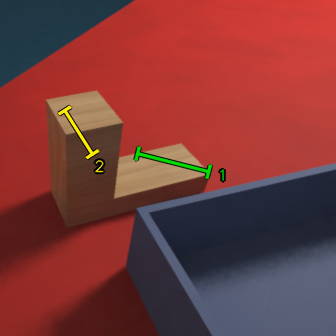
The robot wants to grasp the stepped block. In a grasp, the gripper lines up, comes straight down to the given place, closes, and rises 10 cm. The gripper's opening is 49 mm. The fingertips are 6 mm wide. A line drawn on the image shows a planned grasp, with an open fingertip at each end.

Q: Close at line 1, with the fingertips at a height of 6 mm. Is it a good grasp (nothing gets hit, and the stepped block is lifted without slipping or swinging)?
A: No
